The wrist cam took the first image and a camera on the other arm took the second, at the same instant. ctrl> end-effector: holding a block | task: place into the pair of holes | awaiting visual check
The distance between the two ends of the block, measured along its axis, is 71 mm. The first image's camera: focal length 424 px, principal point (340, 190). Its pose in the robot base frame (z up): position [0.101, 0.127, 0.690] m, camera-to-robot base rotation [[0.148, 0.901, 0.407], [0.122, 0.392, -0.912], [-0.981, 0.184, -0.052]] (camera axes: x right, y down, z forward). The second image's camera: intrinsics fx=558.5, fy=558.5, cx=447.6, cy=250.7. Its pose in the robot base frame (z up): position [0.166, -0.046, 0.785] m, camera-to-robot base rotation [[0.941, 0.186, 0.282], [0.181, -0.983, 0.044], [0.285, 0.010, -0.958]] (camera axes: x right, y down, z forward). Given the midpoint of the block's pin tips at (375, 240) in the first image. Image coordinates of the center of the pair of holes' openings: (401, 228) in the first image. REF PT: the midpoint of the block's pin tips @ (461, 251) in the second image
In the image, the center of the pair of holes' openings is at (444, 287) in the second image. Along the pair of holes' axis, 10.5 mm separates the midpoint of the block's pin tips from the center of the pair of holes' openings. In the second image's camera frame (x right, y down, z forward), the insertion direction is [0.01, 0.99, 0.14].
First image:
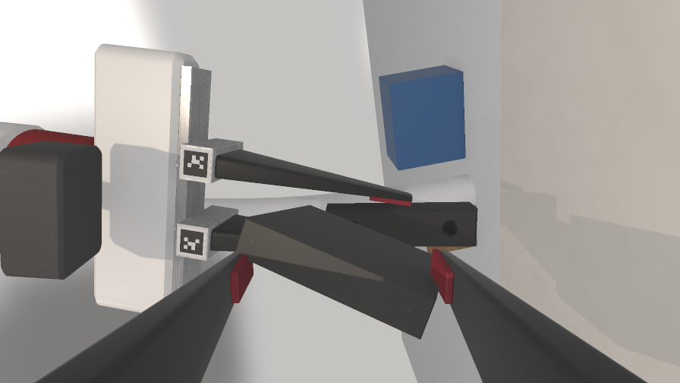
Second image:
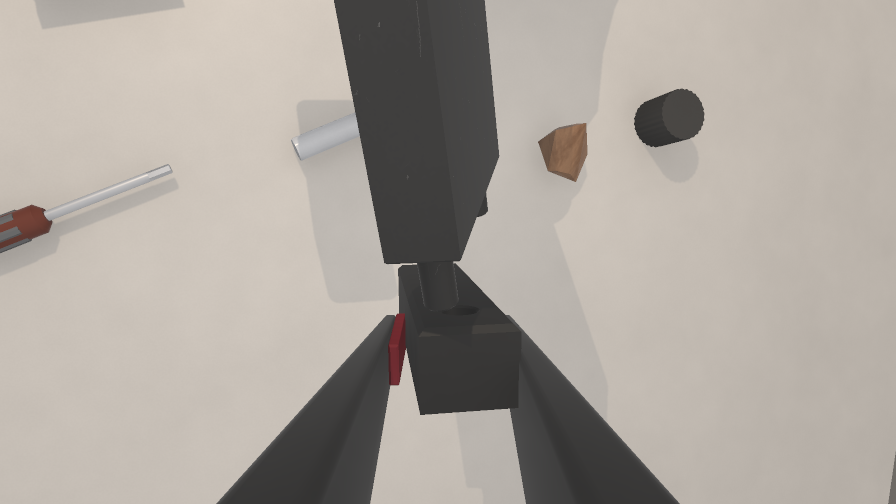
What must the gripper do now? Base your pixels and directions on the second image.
Swing the block's back end 7° right and 15° away from the camera, pivoting on its leading end. Twist it 19° counterclockwise, as seen from its back end. Move the block 4 mm left and 12 mm away from the camera. Then push it straight in.
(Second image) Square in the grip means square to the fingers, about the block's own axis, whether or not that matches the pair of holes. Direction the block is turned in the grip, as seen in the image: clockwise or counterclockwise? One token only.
clockwise
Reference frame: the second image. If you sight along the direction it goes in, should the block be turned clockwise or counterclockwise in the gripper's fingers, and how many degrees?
Counterclockwise, 20 degrees
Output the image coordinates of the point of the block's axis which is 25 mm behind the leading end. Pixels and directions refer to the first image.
(363, 249)
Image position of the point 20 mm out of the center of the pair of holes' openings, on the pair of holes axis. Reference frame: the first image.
(406, 241)
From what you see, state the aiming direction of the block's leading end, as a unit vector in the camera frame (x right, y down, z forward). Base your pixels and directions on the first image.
[0.28, -0.03, 0.96]
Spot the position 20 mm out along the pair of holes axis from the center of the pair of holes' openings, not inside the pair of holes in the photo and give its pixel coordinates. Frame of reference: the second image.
(442, 205)
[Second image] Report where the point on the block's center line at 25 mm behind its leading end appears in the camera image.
(447, 139)
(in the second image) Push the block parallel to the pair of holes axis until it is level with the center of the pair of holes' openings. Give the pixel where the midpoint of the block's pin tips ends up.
(462, 298)
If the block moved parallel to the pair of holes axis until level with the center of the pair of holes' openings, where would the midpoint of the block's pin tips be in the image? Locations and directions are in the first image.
(374, 233)
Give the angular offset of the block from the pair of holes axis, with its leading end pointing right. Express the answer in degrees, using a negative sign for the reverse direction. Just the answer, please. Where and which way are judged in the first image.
12
